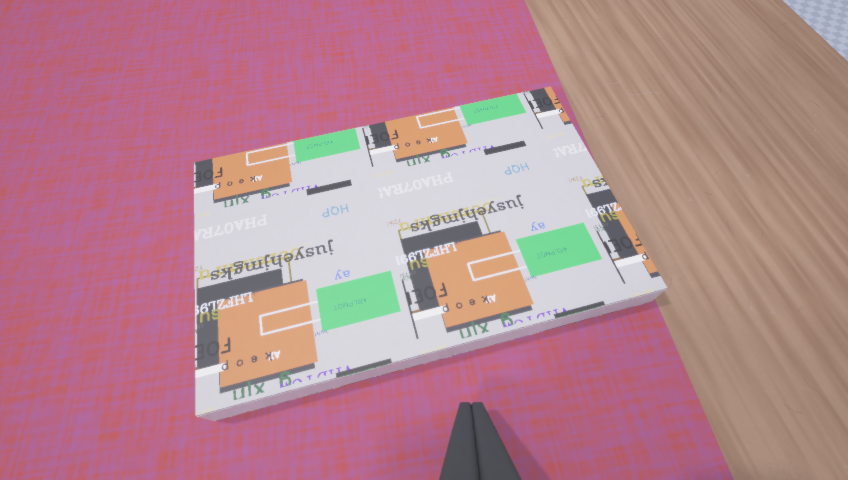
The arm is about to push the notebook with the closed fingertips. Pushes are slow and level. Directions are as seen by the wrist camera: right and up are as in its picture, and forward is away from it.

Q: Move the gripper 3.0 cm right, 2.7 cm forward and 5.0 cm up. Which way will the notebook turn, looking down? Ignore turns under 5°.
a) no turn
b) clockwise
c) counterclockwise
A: c

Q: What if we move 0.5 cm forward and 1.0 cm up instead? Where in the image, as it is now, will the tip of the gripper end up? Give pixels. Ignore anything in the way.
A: (468, 378)
